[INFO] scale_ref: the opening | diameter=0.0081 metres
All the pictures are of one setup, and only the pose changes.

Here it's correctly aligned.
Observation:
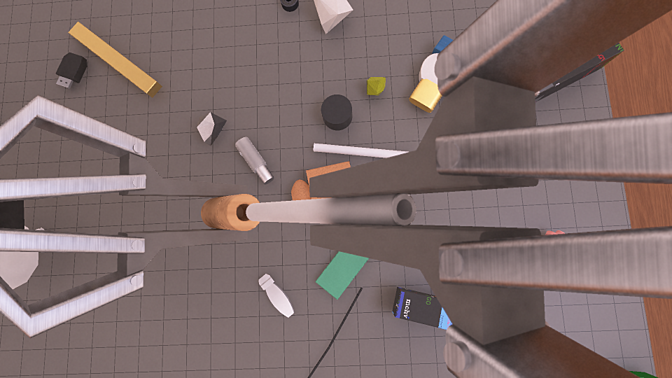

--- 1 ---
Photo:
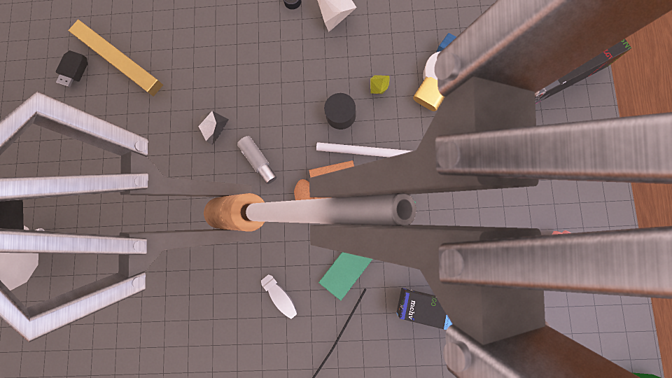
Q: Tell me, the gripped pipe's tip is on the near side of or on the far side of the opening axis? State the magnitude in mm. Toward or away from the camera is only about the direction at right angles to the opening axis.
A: 0.1 mm to the near side

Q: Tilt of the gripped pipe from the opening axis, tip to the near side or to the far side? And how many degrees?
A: 0°

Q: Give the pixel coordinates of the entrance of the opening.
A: (249, 212)

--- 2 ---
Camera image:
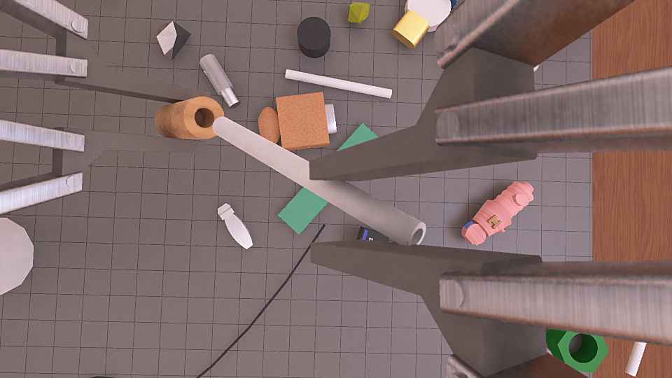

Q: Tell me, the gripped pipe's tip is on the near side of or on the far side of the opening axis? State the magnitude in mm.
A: 3.1 mm to the far side

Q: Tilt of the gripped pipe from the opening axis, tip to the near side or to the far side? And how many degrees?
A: 7° to the near side

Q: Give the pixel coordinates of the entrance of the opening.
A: (205, 117)
